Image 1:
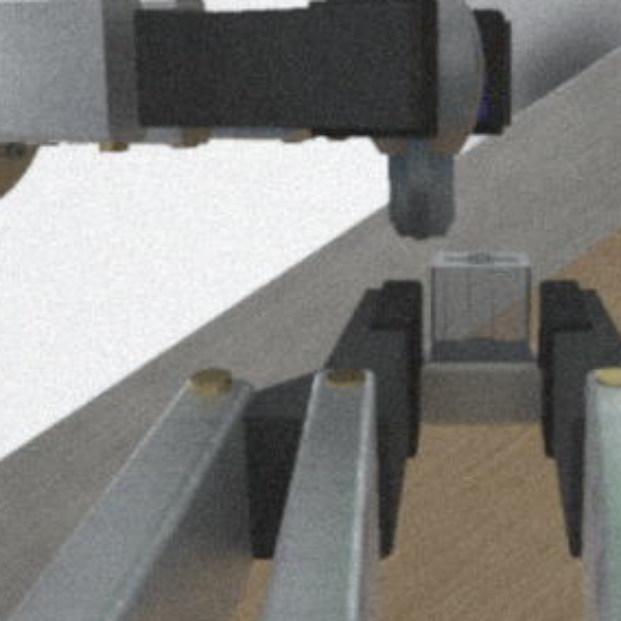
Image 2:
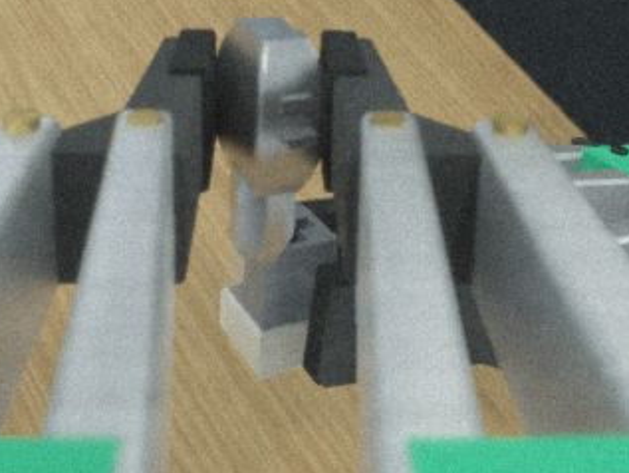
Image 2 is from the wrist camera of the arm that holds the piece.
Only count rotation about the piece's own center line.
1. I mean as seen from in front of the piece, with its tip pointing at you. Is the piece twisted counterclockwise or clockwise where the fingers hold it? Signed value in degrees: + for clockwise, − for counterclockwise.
23.9
